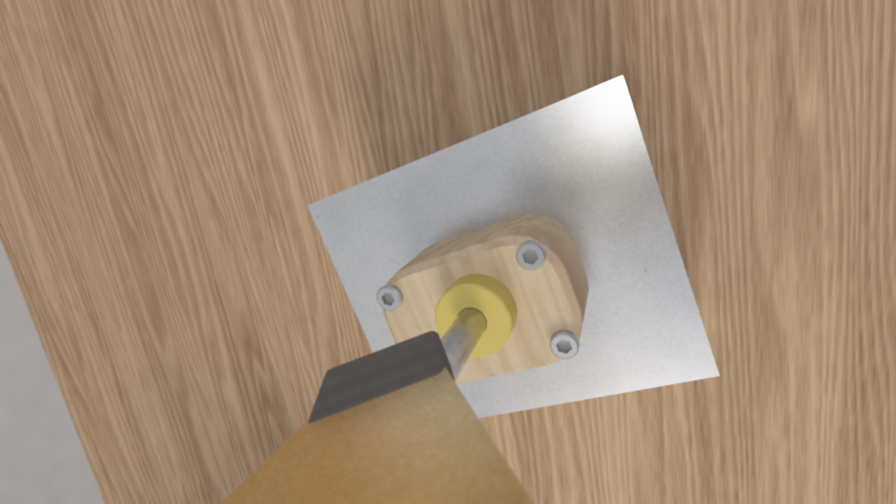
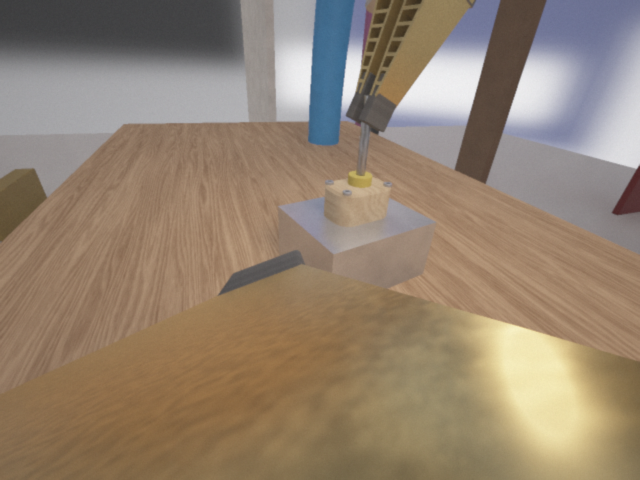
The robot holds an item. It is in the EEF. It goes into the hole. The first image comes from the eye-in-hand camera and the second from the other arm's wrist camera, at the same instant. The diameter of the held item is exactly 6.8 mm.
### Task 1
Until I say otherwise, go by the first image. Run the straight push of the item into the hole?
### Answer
Yes. It's lined up and straight, so push it straight in.
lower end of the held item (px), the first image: (471, 322)
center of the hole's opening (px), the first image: (471, 322)
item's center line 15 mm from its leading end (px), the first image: (451, 353)
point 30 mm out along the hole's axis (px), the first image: (425, 394)
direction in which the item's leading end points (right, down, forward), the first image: [0.31, -0.29, 0.91]
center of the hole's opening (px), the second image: (360, 174)
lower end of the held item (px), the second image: (360, 173)
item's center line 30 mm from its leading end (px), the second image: (365, 131)
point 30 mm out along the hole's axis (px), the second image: (365, 132)
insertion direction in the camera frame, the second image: [-0.04, 0.86, 0.51]
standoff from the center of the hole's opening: 0 mm
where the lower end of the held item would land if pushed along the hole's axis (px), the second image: (360, 174)
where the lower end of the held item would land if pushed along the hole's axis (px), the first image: (471, 321)
